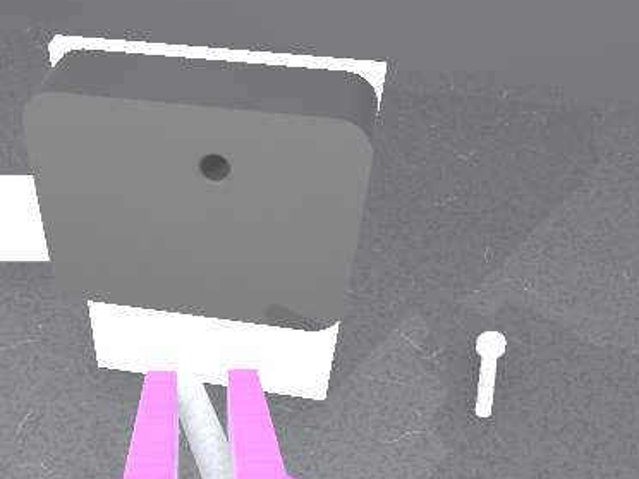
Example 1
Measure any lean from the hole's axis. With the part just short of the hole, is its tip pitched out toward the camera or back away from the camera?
Back away from the camera

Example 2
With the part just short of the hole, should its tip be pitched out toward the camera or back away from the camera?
Out toward the camera

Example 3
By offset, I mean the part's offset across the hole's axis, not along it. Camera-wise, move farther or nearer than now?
Nearer

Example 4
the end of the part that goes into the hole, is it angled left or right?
left

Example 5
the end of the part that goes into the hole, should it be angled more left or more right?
right
